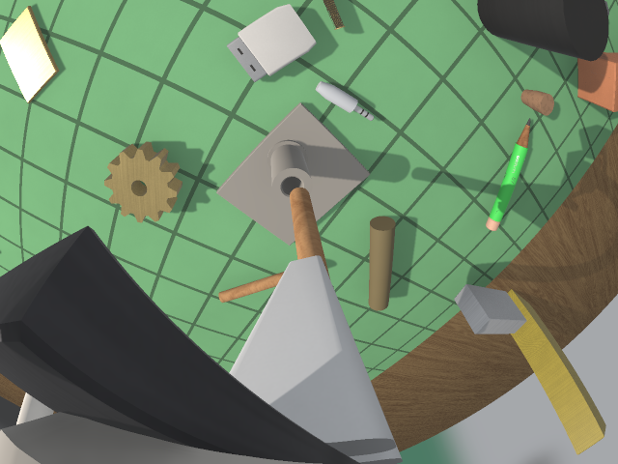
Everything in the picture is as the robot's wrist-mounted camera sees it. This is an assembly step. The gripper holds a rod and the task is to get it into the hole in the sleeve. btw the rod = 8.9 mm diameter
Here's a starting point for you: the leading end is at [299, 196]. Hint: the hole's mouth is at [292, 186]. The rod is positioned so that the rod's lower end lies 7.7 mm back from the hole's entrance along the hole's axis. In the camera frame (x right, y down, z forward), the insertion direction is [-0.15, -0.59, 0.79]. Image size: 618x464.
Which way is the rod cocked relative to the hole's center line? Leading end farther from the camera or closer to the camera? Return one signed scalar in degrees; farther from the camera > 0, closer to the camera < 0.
-1
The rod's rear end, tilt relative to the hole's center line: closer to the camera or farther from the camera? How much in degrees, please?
farther, 1°
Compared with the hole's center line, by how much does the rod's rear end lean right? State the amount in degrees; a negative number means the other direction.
-1
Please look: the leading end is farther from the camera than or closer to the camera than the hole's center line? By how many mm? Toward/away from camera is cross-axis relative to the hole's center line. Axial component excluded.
farther, 1 mm
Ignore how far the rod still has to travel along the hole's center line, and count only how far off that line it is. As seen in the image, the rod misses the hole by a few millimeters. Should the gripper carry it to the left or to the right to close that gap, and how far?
To the left, 2 mm
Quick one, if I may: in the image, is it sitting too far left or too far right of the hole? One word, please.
right
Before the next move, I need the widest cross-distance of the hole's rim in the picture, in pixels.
21 px
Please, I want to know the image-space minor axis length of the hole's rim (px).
19 px
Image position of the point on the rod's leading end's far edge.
[301, 204]
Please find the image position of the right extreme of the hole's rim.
[302, 184]
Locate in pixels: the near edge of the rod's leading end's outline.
[297, 187]
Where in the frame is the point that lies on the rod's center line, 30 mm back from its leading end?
[307, 236]
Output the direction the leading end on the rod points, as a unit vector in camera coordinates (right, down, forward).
[-0.14, -0.61, 0.78]
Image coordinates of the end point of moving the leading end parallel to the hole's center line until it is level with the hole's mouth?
[297, 188]
